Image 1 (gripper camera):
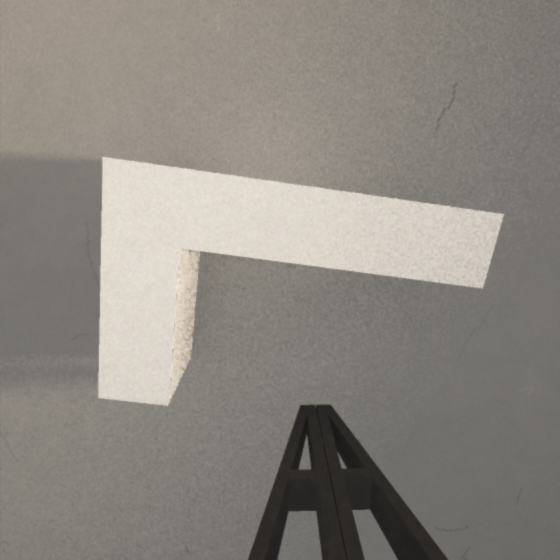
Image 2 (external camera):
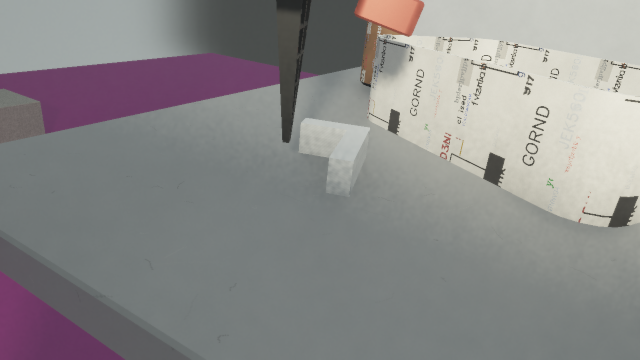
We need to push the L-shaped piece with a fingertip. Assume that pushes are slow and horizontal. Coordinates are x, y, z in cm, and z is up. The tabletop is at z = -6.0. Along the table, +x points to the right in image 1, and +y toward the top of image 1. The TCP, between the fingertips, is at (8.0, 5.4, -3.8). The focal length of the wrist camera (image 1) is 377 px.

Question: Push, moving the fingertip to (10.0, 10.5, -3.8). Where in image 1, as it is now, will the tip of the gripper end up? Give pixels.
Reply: (409, 216)

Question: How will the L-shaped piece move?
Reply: It slides, and turns counterclockwise by about 15° (seen from above).

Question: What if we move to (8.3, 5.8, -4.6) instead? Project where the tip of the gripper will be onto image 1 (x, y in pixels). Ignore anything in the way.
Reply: (323, 384)

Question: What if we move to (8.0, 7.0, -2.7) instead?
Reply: (322, 383)
